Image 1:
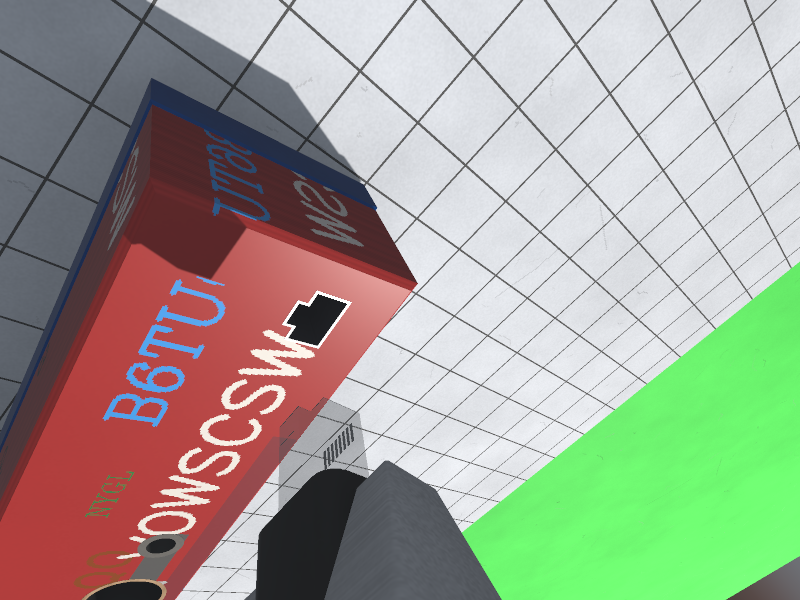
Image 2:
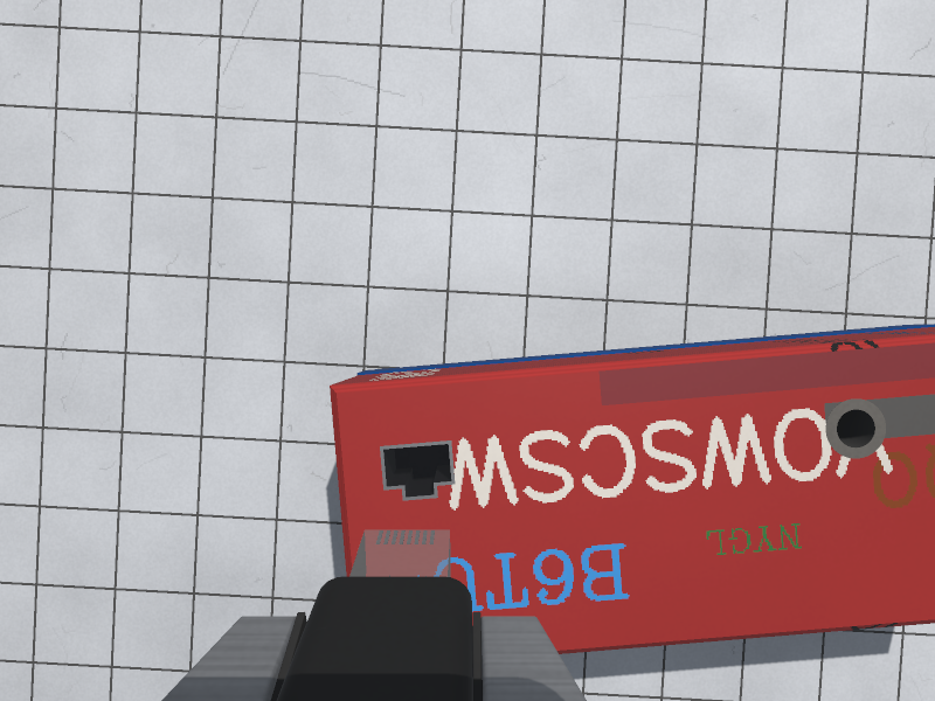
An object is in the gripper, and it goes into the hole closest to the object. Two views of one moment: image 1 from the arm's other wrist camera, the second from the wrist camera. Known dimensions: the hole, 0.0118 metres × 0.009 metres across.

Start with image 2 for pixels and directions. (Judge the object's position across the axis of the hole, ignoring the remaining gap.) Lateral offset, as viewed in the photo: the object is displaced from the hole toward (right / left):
Right
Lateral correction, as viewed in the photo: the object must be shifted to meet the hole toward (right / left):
Left
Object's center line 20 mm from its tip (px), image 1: [327, 548]
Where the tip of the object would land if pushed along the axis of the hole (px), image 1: [288, 314]
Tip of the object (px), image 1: [319, 428]
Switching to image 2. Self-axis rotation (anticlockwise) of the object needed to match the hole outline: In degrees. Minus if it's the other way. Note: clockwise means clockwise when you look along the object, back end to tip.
4.8
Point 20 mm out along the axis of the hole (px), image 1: [342, 397]
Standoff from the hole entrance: 27.4 mm
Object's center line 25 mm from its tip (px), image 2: [384, 686]
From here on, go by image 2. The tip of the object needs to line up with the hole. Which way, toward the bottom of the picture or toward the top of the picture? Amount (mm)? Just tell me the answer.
Up, 6.1 mm
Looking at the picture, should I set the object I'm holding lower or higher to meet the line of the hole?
higher
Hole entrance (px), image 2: [417, 465]
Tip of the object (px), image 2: [408, 550]
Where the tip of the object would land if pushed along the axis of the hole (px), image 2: [422, 498]
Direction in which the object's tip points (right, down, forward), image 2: [0.00, -0.22, 0.98]
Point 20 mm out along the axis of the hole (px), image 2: [406, 492]
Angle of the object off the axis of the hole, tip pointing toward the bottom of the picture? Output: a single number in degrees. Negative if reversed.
-11.3
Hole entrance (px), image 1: [317, 320]
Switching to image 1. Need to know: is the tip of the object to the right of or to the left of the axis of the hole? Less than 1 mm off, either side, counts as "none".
Left
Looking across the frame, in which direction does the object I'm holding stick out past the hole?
To the left.
